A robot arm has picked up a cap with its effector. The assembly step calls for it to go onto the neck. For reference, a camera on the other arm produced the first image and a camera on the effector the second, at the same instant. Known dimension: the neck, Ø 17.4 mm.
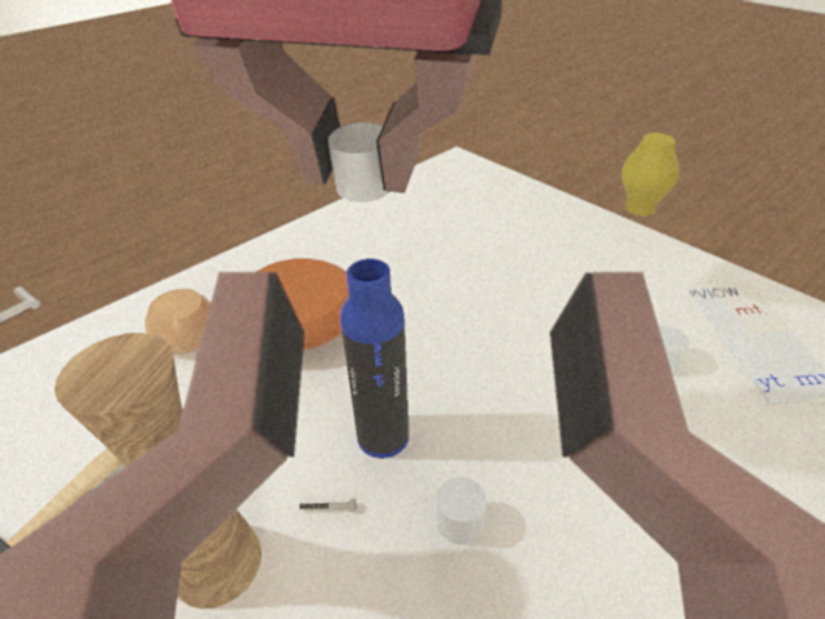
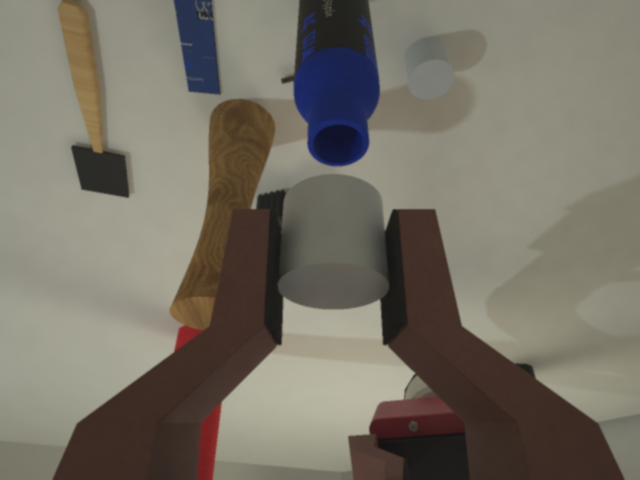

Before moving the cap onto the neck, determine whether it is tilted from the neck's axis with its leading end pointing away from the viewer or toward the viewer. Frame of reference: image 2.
toward
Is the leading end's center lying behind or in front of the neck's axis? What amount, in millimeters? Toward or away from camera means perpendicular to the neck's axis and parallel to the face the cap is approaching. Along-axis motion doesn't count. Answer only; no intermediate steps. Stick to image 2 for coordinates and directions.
10.4 mm in front
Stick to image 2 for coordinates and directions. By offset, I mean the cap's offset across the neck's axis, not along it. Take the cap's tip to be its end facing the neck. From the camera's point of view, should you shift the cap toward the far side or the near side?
The far side
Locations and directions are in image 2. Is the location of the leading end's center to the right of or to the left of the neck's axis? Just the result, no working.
left
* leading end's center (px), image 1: (365, 186)
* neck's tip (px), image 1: (368, 270)
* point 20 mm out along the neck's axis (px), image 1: (364, 226)
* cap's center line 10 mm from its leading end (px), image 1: (362, 162)
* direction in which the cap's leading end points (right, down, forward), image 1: [0.05, 0.70, 0.71]
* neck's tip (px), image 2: (338, 144)
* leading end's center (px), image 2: (332, 205)
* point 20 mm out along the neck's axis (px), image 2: (340, 199)
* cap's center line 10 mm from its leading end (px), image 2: (333, 245)
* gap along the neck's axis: 30.8 mm
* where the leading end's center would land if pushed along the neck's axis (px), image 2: (331, 114)
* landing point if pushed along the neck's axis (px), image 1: (371, 254)
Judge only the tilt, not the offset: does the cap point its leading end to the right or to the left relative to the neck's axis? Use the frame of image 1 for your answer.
right
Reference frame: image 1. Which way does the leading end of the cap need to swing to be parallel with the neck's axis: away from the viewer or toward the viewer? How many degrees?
4 degrees toward
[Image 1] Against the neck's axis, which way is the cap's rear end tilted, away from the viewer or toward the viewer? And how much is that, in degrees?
4 degrees toward
